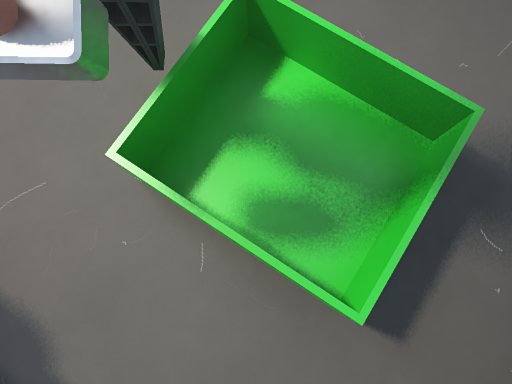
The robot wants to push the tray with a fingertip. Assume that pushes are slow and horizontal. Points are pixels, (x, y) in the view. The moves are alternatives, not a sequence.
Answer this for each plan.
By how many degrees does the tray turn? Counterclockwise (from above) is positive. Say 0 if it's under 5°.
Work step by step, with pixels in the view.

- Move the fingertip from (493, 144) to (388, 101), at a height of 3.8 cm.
Center of mass: (291, 151)
Looking along the push, its line passes 4.5 cm right of the center of mass.
Pushing on the right turns it counterclockwise.
Answer: 16

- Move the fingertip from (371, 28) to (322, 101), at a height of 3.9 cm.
Center of mass: (291, 151)
Looking along the push, its line passes 0.1 cm left of the center of mass.
That leaves almost no lever to turn it.
Answer: 0
